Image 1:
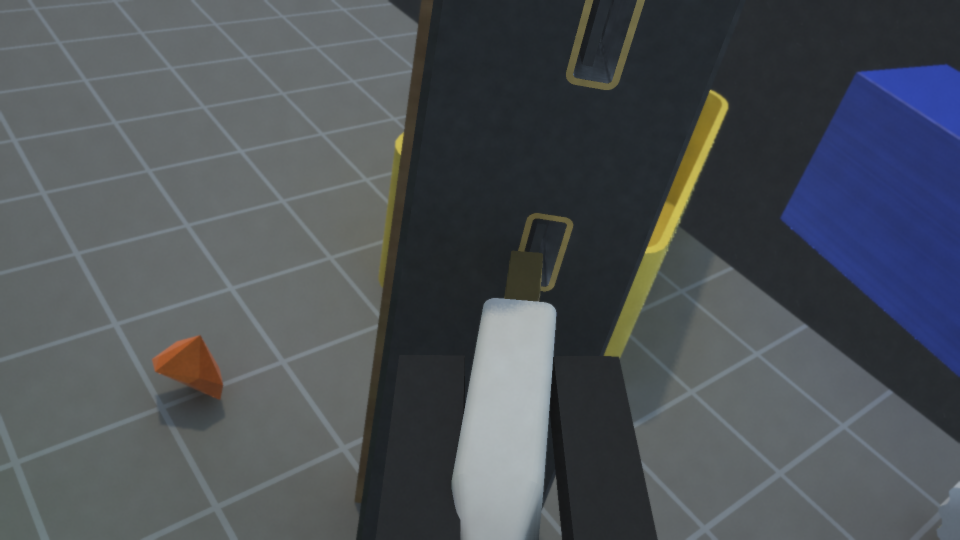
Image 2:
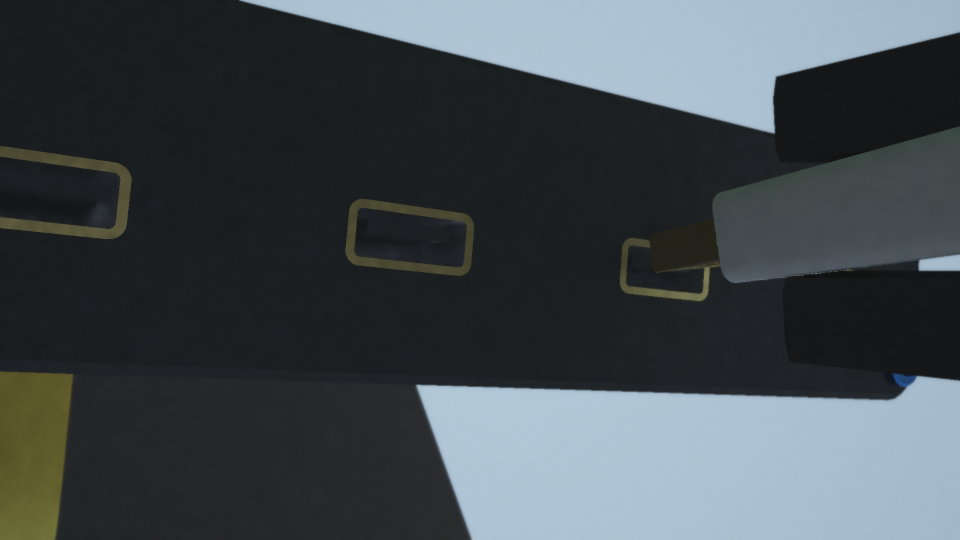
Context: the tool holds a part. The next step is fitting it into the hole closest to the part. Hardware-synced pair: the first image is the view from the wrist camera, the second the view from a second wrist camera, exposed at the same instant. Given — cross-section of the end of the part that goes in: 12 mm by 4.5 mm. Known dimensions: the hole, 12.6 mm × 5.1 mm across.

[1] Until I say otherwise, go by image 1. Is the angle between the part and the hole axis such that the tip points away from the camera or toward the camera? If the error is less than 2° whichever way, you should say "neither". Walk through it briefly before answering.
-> If it were straight, the part would be seen about 41° from end-on
It's seen about 40° from end-on
Its tail end leans 41 - 40 = 1° toward the camera, so its tip points away from the camera
Answer: neither
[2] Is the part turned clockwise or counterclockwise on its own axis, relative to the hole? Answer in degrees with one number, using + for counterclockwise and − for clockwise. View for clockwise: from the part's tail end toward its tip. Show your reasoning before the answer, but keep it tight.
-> Across its tip, its midline runs from [509, 282] to [541, 284]
Matched to the hole, that would run from [510, 280] to [540, 286]
So it's rolled about 10° counterclockwise
Answer: 10
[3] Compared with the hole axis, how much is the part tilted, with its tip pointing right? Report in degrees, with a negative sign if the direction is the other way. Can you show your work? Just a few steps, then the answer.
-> Tip at [525, 283]
30 mm back along its center line: [504, 450]
If it were straight, that would be at [532, 454]
The difference has a component of 27.3 px left
At about 8.68 px/mm, that's 27.3 / 8.68 = 3.1 mm
Its tail end leans asin(3.1 / 30) = 6° that way, so its tip points right
Answer: 6
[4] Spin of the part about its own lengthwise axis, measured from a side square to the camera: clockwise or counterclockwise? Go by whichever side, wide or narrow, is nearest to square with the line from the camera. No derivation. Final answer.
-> Counterclockwise
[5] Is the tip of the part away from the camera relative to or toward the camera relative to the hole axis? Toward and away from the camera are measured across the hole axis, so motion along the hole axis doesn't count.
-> Away
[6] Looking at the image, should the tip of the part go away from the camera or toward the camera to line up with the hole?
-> Toward
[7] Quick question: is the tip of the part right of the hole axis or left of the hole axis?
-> Left
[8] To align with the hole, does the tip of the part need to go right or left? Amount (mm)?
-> Right, 2.5 mm
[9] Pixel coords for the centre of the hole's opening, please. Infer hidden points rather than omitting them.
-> [540, 253]
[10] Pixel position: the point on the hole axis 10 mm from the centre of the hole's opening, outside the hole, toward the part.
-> [543, 298]
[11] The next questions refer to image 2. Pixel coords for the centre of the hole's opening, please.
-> [666, 270]
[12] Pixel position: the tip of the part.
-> [688, 250]
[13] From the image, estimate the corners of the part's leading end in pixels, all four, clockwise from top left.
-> [646, 234], [722, 229], [727, 265], [652, 273]
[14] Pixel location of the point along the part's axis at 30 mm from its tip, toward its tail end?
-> [930, 202]
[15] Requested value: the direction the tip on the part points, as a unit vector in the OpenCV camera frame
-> [-0.47, 0.12, 0.88]
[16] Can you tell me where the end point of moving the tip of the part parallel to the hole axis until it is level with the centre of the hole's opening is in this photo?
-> [658, 251]
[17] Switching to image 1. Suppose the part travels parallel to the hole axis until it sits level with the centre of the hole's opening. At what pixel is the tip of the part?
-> [524, 259]
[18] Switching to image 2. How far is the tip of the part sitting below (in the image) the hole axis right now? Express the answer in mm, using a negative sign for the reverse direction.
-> -2.3
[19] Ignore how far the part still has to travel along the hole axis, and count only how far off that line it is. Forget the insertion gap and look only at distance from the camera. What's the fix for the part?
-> Move it away from the camera.
